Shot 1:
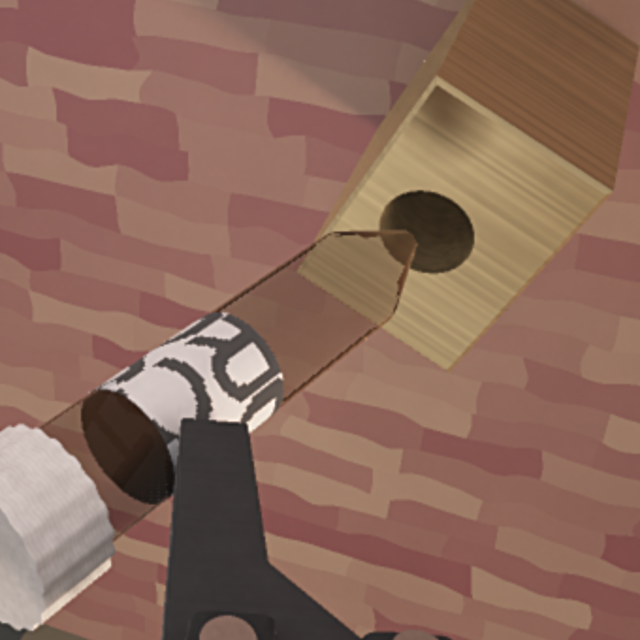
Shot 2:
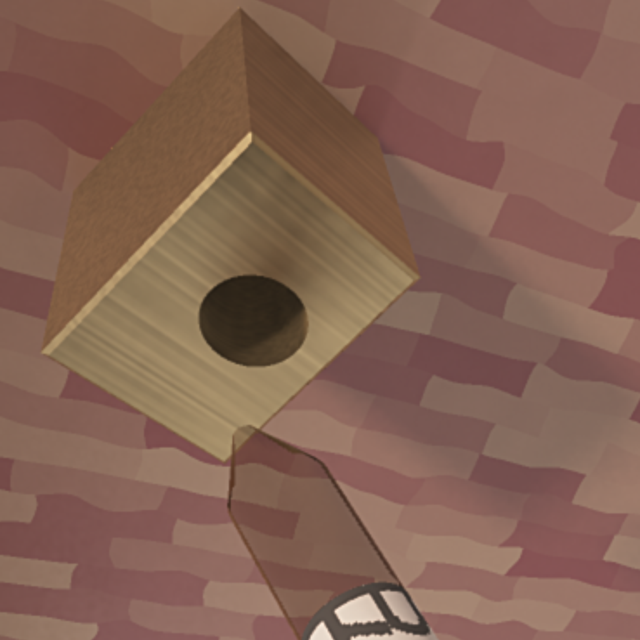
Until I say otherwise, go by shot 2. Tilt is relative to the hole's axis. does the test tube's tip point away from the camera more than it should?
no

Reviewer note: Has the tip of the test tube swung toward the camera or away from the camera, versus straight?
The tip has swung 7° toward the camera.

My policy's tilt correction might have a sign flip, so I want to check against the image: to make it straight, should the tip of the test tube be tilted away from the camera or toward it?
The tip should be tilted away from the camera.

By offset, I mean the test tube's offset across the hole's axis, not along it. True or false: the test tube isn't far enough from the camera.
False

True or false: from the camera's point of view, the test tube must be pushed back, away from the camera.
False

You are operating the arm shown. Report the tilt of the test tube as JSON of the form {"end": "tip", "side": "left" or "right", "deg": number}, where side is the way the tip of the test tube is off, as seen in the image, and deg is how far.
{"end": "tip", "side": "left", "deg": 19}

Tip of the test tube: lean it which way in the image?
Right

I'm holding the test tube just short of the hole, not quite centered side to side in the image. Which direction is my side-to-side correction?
Rightward.

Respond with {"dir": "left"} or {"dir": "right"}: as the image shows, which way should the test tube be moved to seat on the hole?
{"dir": "right"}

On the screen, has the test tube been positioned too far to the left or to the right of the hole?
It has been positioned too far to the left.
